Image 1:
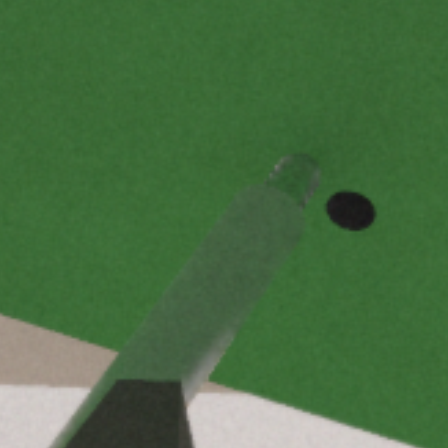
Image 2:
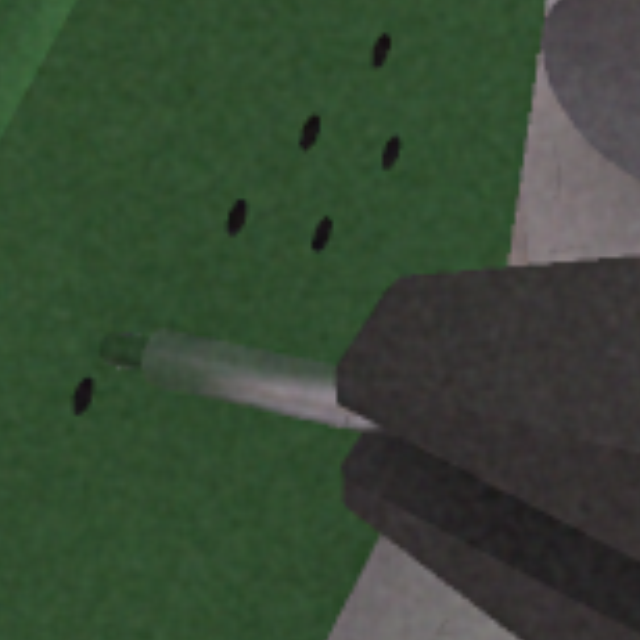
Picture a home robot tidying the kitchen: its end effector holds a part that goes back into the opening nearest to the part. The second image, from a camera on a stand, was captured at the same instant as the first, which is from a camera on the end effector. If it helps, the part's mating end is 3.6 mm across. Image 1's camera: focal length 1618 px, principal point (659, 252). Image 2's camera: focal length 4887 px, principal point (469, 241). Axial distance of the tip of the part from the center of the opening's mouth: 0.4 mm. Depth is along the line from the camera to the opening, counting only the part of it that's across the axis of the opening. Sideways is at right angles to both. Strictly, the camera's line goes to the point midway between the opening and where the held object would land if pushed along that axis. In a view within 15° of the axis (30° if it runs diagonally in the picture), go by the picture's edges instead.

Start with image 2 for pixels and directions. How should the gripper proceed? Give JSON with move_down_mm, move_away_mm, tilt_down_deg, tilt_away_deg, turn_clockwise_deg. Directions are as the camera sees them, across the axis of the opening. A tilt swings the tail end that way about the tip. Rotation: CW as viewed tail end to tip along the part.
{"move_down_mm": 5.5, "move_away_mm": -0.5, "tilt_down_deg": 6, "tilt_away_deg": 8, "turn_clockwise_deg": 0}
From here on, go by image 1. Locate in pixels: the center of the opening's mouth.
(350, 211)
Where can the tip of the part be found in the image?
(303, 166)
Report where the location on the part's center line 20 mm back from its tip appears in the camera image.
(189, 329)
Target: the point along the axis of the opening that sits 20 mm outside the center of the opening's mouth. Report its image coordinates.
(292, 380)
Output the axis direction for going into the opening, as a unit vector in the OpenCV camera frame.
[0.06, -0.63, 0.78]
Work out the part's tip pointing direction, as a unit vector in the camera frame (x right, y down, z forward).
[0.24, -0.61, 0.75]
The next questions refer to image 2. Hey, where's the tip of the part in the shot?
(107, 346)
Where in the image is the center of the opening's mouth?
(83, 396)
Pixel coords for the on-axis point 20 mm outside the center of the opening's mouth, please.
(251, 458)
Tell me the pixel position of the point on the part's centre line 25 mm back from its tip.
(312, 390)
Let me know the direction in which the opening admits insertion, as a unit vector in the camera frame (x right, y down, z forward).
[-0.87, -0.30, 0.40]
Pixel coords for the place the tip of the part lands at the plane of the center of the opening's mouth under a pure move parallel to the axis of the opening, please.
(104, 345)
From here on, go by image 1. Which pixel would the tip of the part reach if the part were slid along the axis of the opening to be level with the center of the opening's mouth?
(305, 163)
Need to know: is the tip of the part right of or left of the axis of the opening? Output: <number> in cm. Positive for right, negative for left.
-0.5
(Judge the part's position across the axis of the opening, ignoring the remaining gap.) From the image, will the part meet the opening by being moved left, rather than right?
No
